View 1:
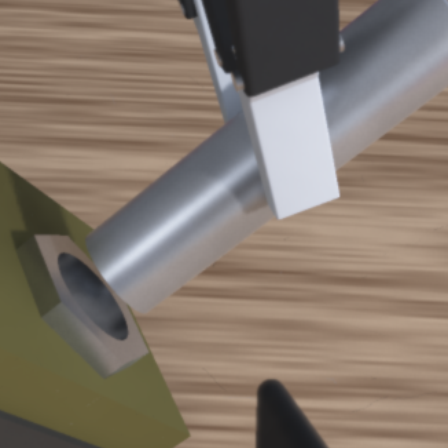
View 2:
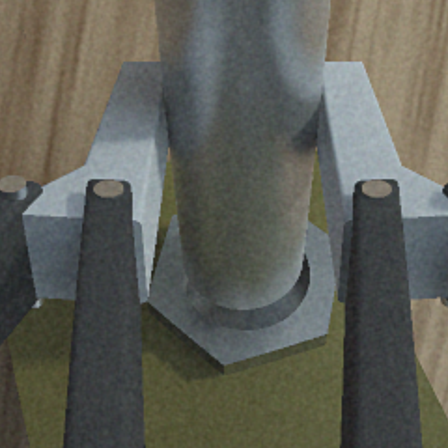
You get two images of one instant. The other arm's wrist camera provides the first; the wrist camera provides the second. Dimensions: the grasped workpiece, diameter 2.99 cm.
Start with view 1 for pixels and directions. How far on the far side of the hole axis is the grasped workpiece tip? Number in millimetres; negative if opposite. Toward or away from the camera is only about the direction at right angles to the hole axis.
1
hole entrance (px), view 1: (93, 295)
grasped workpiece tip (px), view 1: (117, 273)
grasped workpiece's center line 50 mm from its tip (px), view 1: (249, 170)
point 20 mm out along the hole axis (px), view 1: (143, 257)
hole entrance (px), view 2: (246, 273)
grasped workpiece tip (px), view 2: (242, 256)
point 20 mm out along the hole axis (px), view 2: (246, 236)
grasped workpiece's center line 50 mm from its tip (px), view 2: (242, 142)
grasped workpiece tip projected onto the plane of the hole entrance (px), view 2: (242, 275)
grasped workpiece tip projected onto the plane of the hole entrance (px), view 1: (92, 293)

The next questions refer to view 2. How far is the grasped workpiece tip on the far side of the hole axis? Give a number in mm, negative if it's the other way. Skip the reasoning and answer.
0
